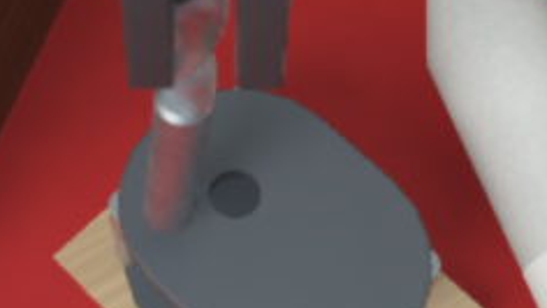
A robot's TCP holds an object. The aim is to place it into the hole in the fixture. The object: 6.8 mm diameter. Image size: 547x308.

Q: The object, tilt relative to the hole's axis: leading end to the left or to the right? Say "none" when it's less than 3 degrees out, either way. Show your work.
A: Leading end at (169, 212)
50 mm back along its center line: (193, 30)
If it were straight, that would be at (160, 28)
The difference has a component of 32.5 px to the right
At about 9.49 px/mm, that's 32.5 / 9.49 = 3.4 mm
Its tail end leans asin(3.4 / 50) = 4° that way, so its leading end points to the left
Final answer: left
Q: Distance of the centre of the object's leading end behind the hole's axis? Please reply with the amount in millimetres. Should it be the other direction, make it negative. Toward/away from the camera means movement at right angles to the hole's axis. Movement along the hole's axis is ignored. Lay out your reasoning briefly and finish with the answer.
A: Leading end at (169, 212), hole at (235, 194)
Gap along the axis ≈ 3.2 mm
Pushed straight in, it lands at (169, 221)
Its miss has a component of 27.0 px toward the viewer
Scale that way ≈ 6.96 px/mm
Offset = 27.0 / 6.96 = 3.9 mm
Final answer: -3.9
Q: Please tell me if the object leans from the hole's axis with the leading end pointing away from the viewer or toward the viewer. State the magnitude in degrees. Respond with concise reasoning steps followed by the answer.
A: If it were straight, the object would be seen about 23° from end-on
It's seen about 23° from end-on
Its tail end leans 23 - 23 = 0°
Final answer: 0 degrees
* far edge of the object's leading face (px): (169, 193)
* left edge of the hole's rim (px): (209, 194)
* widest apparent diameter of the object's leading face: 41 px
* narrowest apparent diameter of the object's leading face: 38 px
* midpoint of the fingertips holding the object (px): (205, 20)
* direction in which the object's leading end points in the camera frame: [-0.07, 0.50, 0.86]
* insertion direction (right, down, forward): [0.00, 0.50, 0.86]
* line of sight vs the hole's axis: 23 degrees
